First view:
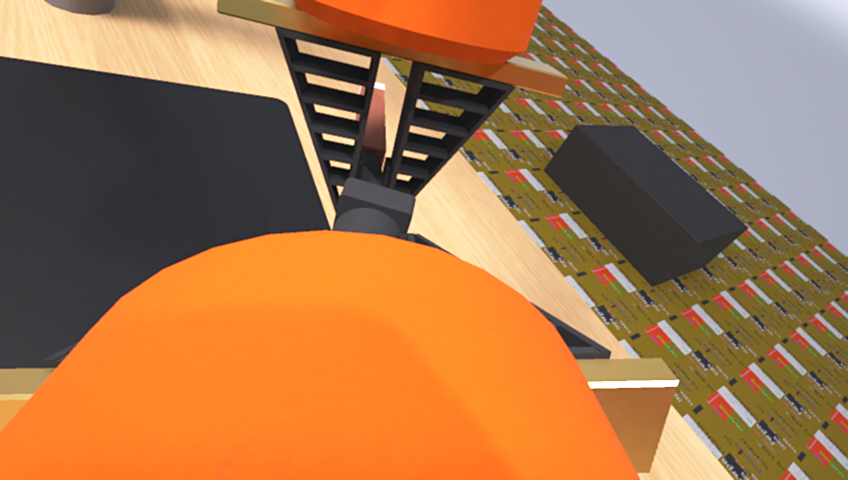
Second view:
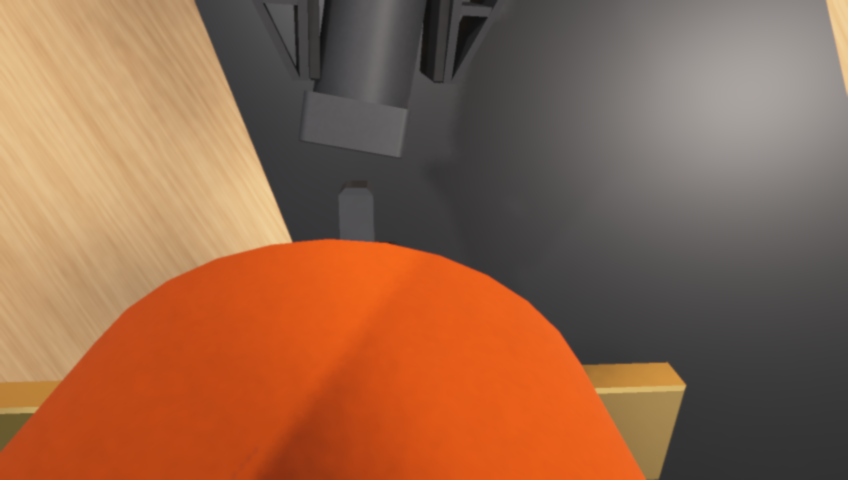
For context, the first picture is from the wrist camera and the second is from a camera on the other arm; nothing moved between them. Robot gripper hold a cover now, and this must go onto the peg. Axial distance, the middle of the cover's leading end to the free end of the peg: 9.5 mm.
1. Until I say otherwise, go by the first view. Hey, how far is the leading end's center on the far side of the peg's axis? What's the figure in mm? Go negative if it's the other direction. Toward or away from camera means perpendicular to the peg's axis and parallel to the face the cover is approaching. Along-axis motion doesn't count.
-10.3
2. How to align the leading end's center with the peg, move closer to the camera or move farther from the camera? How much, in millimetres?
10.3 mm farther
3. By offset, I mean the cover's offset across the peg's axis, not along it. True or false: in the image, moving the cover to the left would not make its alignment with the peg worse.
True
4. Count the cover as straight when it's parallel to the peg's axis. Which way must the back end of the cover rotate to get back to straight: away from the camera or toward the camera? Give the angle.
Toward the camera, 1.5°
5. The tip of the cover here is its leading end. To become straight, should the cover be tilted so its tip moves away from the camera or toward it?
It should be tilted so its tip moves away from the camera.
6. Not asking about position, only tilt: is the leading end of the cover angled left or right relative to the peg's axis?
Right
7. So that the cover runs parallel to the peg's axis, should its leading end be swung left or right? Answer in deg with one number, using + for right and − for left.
-10.2
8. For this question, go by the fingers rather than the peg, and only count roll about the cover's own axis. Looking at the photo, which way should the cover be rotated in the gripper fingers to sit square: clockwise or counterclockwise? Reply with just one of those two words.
counterclockwise
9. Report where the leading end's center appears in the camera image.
(373, 219)
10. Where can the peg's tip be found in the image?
(367, 230)
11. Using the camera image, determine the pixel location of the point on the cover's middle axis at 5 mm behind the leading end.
(369, 230)
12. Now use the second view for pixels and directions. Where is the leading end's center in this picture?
(354, 146)
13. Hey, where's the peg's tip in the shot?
(356, 184)
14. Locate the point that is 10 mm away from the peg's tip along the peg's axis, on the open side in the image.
(355, 137)
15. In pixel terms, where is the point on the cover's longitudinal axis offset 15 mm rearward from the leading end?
(366, 64)
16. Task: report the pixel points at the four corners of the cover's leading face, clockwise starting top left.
(296, 141), (314, 135), (400, 150), (403, 159)
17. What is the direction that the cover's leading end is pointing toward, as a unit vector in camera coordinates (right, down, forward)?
[-0.18, 0.96, 0.23]
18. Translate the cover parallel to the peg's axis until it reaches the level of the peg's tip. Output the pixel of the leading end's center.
(355, 194)
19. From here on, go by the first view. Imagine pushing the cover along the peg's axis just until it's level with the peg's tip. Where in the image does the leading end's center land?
(373, 200)
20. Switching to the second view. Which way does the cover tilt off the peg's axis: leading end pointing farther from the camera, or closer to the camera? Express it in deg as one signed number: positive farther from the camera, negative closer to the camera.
-2.9
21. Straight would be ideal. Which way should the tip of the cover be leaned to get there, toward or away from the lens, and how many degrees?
Away from the lens, 2.9°
